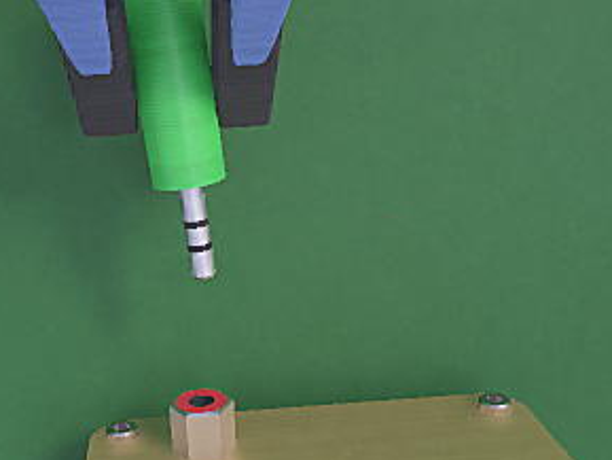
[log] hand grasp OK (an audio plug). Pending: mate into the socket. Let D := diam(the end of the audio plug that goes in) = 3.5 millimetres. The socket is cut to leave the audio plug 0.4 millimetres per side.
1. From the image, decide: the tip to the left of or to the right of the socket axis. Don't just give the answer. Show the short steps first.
Tip at (204, 276), socket at (201, 400)
Gap along the axis ≈ 21.5 mm
Pushed straight in, it lands at (212, 406)
Its miss has a component of 11.0 px to the right
Scale that way ≈ 6.29 px/mm
Offset = 11.0 / 6.29 = 1.7 mm
Final answer: Right

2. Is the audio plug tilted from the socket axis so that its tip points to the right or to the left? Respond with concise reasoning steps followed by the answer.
Tip at (204, 276)
30 mm back along its center line: (170, 60)
If it were straight, that would be at (190, 58)
The difference has a component of 20.8 px to the left
At about 7.6 px/mm, that's 20.8 / 7.6 = 2.7 mm
Its back end leans asin(2.7 / 30) = 5° that way, so its tip points to the right
Final answer: Right

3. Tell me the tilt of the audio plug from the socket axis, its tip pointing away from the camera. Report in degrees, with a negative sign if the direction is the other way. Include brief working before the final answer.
If it were straight, the audio plug would be seen about 71° from end-on
It's seen about 73° from end-on
Its back end leans 73 - 71 = 2° further from the camera, so its tip points nearer to the camera
Final answer: -2

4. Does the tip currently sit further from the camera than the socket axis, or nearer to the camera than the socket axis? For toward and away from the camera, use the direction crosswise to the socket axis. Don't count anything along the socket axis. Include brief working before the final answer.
Tip at (204, 276), socket at (201, 400)
Gap along the axis ≈ 21.5 mm
Pushed straight in, it lands at (212, 406)
Its miss has a component of 6.0 px nearer to the camera
Scale that way ≈ 2.9 px/mm
Offset = 6.0 / 2.9 = 2.1 mm
Final answer: Nearer
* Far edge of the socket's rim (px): (200, 394)
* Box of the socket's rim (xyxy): [188, 394, 214, 407]
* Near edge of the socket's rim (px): (201, 407)
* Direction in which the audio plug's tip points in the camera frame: [0.15, 0.90, 0.40]
